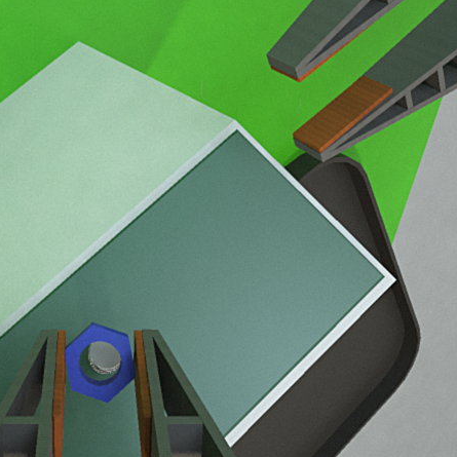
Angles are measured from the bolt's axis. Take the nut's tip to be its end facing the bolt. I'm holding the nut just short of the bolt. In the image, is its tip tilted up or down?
Up
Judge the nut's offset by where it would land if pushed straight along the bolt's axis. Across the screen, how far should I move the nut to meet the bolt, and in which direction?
1.7 mm to the right
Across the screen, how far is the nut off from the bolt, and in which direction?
1.7 mm to the left
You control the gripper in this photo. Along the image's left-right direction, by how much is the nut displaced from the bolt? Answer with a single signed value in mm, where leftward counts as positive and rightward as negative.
+1.7 mm
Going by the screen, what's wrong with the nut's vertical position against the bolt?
It's low
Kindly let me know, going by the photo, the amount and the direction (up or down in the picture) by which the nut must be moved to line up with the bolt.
Up, 2.2 mm
